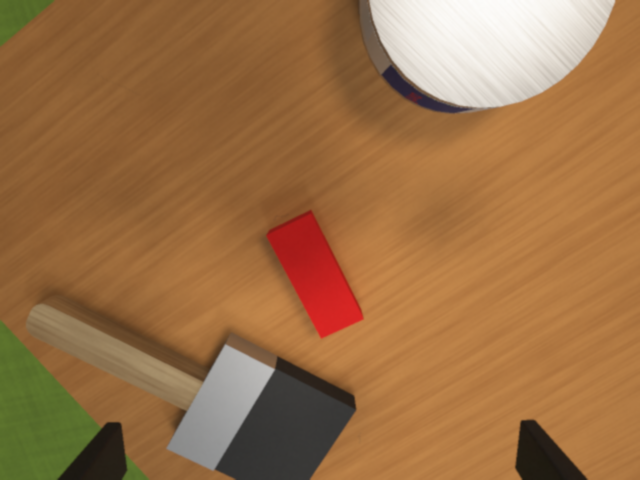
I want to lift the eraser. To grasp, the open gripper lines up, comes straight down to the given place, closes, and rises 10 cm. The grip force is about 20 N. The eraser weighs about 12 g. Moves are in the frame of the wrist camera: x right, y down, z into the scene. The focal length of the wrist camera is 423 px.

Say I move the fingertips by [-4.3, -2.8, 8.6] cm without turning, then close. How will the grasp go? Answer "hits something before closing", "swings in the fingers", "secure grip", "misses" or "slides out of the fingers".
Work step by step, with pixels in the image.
Open fingertips: [116, 298] and [339, 297]
Their height above the table: 0.7 cm
Way in: a finger hits the eraser at [341, 284].
Answer: hits something before closing

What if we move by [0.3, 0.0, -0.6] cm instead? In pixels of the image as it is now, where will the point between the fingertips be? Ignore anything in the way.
[334, 458]
